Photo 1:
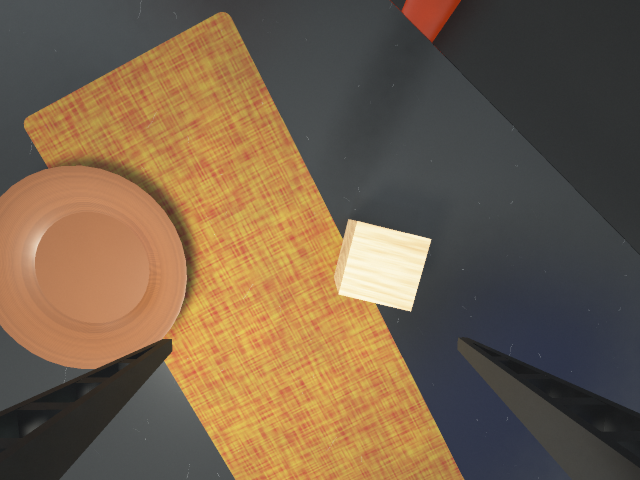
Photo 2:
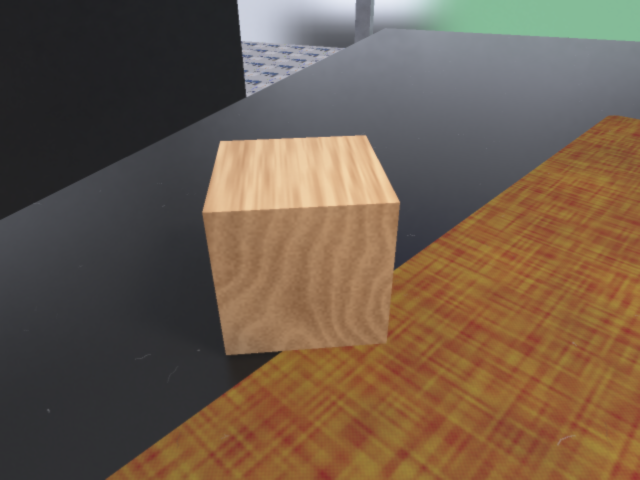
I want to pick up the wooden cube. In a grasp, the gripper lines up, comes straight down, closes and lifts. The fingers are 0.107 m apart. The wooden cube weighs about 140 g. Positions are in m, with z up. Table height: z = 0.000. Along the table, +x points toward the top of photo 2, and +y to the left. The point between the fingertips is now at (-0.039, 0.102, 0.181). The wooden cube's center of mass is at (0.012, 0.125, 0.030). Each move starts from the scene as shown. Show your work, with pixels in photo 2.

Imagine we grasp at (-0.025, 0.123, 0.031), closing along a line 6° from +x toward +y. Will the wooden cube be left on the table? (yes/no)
Open fingertips: (292, 215) and (318, 438)
Their height above the table: 0.031 m
Way in: a finger hits the wooden cube at (283, 148).
Answer: yes

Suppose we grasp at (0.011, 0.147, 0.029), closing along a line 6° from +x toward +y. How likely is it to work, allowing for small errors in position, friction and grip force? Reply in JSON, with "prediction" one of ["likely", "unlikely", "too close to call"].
Open fingertips: (246, 184) and (237, 337)
Their height above the table: 0.029 m
Way in: clear.
The fingers overlap it by 0.032 m from their tips.
Width at the pads: 0.060 m
Once gripped, the pads press on it head-on.
Weight: about 140 g
Center of mass: (300, 238), 0.023 m horizontally from the middle of where it's gripped
The pads can hold that.
Answer: {"prediction": "likely"}

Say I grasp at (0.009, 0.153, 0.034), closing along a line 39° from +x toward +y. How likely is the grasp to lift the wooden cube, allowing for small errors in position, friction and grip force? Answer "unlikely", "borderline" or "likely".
Open fingertips: (171, 187) and (311, 304)
Their height above the table: 0.034 m
Way in: clear.
The fingers overlap it by 0.027 m from their tips.
They meet a corner or a slope.
That's too steep for friction to hold.
Answer: unlikely

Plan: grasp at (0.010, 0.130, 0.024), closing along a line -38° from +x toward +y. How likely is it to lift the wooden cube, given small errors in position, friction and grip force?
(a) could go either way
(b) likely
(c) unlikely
Open fingertips: (179, 328) and (362, 204)
Their height above the table: 0.024 m
Way in: clear.
The fingers overlap it by 0.037 m from their tips.
Width at the pads: 0.085 m
Once gripped, the pads press on it head-on.
Weight: about 140 g
Center of mass: (300, 238), 0.003 m horizontally from the middle of where it's gripped
The pads can hold that.
Answer: b
